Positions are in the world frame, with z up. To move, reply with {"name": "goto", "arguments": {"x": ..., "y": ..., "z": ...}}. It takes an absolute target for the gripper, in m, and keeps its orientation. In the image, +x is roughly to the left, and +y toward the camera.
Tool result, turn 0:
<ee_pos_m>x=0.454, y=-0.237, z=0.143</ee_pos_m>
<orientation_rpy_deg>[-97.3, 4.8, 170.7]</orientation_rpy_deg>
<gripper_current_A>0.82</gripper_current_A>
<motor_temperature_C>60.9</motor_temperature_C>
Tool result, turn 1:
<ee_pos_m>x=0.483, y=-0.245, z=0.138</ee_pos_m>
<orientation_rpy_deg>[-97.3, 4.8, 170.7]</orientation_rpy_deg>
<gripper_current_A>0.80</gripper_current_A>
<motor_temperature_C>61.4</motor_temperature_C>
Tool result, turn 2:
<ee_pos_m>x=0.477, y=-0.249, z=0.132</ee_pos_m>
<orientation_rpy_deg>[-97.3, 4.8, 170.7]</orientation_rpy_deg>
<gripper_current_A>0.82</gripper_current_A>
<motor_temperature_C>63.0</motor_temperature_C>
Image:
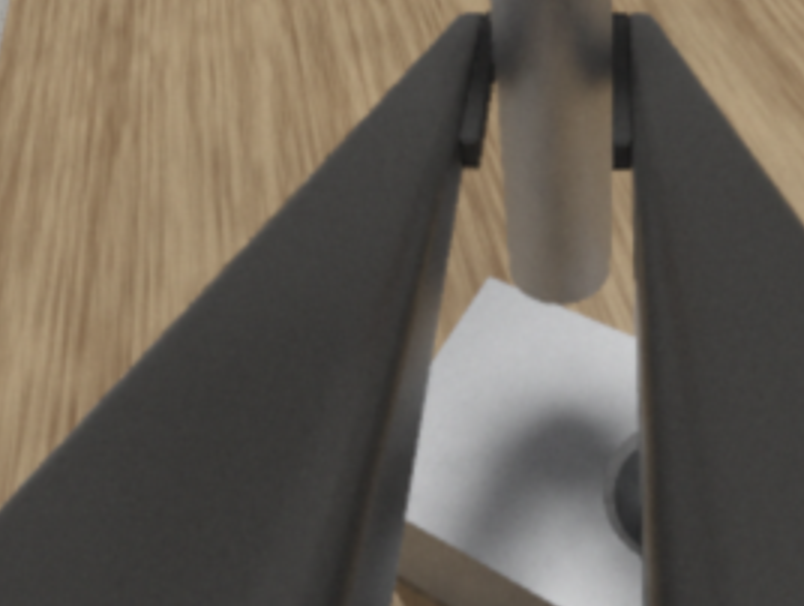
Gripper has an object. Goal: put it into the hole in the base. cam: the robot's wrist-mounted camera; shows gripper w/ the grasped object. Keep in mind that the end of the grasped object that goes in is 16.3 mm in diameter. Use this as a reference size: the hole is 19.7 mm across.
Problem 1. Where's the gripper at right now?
x=0.477, y=-0.249, z=0.132
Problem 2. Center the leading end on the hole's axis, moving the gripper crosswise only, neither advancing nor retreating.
{"name": "goto", "arguments": {"x": 0.465, "y": -0.229, "z": 0.132}}
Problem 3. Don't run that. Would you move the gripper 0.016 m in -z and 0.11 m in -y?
{"name": "goto", "arguments": {"x": 0.477, "y": -0.359, "z": 0.116}}
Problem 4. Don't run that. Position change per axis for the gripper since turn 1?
x=-0.006, y=-0.004, z=-0.006
